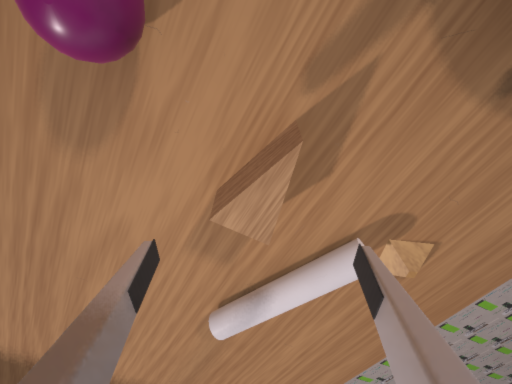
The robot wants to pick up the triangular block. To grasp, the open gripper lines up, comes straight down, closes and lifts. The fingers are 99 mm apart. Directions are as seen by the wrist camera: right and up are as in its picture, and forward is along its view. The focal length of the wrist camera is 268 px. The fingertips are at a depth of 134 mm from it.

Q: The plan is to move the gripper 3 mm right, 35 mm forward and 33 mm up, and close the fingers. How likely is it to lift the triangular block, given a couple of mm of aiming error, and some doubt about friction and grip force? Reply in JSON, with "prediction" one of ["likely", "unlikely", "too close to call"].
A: {"prediction": "likely"}
